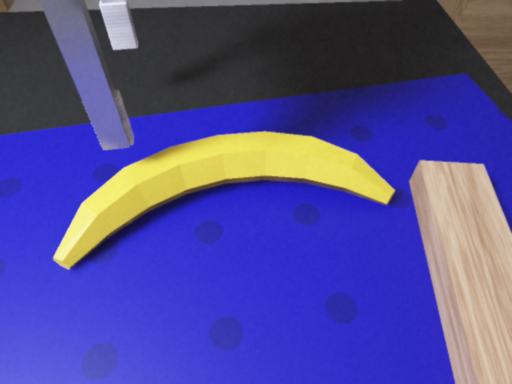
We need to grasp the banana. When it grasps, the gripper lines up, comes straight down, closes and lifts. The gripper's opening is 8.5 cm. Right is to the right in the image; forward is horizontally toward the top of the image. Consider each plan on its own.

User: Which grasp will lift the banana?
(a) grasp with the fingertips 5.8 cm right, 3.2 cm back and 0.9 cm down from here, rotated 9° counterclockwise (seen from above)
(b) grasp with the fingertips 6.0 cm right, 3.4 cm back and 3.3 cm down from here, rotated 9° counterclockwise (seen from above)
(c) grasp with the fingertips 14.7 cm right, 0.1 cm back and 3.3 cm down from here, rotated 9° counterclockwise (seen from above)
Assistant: (b)

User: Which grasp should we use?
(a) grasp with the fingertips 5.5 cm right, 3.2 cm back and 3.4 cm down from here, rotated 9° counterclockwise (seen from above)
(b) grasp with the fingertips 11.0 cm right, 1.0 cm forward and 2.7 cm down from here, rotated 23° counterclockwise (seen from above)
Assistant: (a)

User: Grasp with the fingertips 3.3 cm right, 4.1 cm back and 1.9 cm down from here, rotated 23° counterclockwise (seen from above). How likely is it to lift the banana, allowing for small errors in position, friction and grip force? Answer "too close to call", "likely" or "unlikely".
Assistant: too close to call
